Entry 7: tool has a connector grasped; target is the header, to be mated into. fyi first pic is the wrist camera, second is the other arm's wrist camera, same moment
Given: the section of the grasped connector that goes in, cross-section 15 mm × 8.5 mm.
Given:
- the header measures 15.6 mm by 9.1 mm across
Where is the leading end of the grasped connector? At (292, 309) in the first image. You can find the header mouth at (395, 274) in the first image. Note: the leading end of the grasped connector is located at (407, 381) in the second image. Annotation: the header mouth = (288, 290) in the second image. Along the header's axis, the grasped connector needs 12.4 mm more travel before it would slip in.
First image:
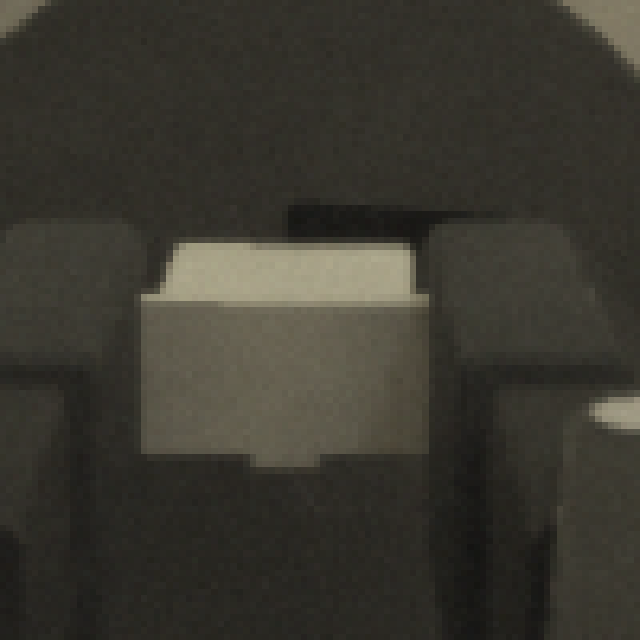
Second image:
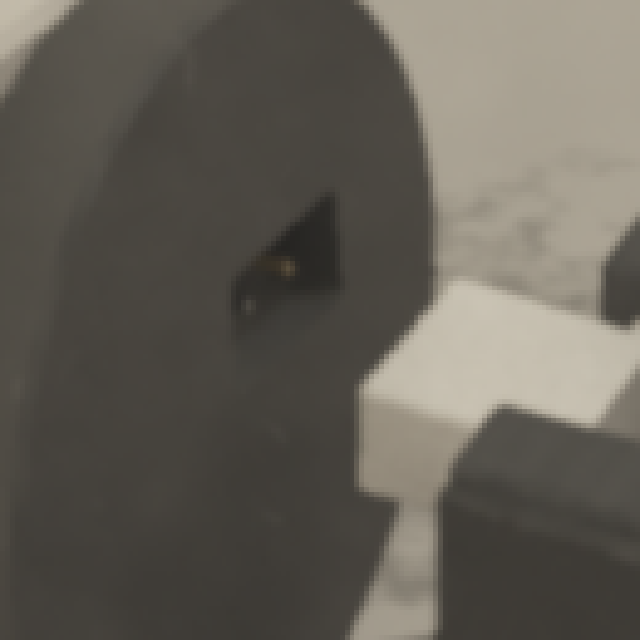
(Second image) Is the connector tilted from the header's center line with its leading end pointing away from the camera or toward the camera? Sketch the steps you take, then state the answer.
Leading end at (407, 381)
10 mm back along its center line: (543, 425)
If it were straight, that would be at (544, 411)
The difference has a component of 3.0 px away from the camera
At about 5.33 px/mm, that's 3.0 / 5.33 = 0.6 mm
Its rear end leans asin(0.6 / 10) = 3° that way, so its leading end points toward the camera
So: Toward
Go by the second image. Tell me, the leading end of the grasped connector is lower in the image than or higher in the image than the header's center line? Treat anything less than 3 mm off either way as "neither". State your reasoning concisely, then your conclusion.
Leading end at (407, 381), header at (288, 290)
Gap along the axis ≈ 12.4 mm
Pushed straight in, it lands at (242, 345)
Its miss has a component of 63.3 px down in the image
Scale that way ≈ 14.55 px/mm
Offset = 63.3 / 14.55 = 4.4 mm
So: Lower
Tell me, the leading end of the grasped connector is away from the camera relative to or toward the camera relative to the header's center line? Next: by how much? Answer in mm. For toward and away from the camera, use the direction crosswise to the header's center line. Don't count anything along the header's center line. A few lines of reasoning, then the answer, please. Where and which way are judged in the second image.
Leading end at (407, 381), header at (288, 290)
Gap along the axis ≈ 12.4 mm
Pushed straight in, it lands at (242, 345)
Its miss has a component of 33.8 px toward the camera
Scale that way ≈ 6.47 px/mm
Offset = 33.8 / 6.47 = 5.2 mm
So: Toward, 5.2 mm
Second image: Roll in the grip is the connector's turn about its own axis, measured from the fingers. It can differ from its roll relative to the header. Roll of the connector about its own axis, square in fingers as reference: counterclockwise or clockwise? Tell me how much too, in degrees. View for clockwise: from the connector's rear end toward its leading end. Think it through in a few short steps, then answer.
Across its leading end, its midline runs from (405, 431) to (409, 329)
Square in the fingers, that would run from (405, 431) to (409, 329)
So it's rolled about 0°
So: 0 deg
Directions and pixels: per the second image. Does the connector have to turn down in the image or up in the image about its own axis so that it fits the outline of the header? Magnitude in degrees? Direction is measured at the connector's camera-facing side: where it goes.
Up, 4 deg
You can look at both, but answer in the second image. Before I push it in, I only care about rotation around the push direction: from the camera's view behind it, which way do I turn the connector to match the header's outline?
Clockwise
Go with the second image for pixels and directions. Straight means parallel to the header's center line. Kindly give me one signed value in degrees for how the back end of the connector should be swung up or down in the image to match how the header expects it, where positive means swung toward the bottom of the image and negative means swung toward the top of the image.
-5°
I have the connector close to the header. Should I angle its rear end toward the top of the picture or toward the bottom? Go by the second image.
Top
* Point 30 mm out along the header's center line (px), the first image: (407, 351)
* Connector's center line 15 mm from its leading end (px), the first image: (284, 378)
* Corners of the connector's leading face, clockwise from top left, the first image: (173, 243), (412, 244), (411, 374), (174, 373)
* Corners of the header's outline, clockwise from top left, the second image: (229, 281), (335, 184), (342, 297), (239, 398)
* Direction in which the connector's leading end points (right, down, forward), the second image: [-0.92, -0.31, 0.22]
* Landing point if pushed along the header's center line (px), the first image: (296, 280)
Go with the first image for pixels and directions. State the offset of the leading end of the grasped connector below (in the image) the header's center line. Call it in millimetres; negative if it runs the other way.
+0.4
